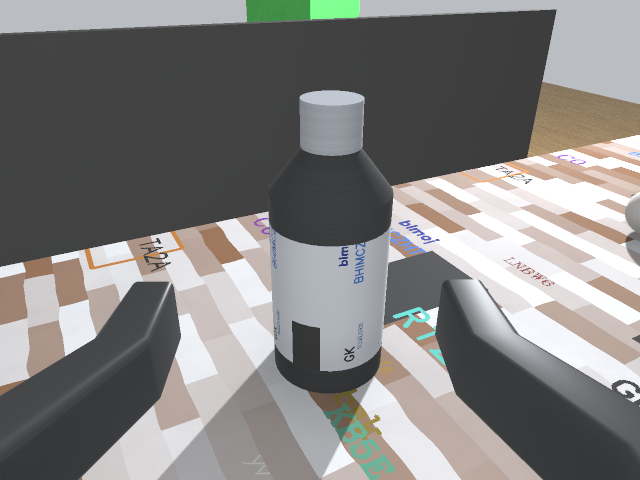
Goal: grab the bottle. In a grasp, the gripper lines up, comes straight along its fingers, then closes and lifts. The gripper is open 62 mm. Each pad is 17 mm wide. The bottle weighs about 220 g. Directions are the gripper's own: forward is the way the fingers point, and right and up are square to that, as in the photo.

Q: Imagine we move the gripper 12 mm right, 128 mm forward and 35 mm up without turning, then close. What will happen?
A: The fingers miss it, and close on air.

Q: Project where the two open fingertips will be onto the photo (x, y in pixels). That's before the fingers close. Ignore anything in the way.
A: [262, 63] and [409, 63]

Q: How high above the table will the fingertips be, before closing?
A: 157 mm

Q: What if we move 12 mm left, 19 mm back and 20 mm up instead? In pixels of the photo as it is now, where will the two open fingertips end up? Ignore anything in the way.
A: [79, 282] and [410, 280]

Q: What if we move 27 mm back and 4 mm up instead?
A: [143, 376] and [471, 373]

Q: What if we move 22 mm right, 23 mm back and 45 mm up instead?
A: [252, 167] and [638, 167]

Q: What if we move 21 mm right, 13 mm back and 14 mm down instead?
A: [264, 393] and [534, 390]
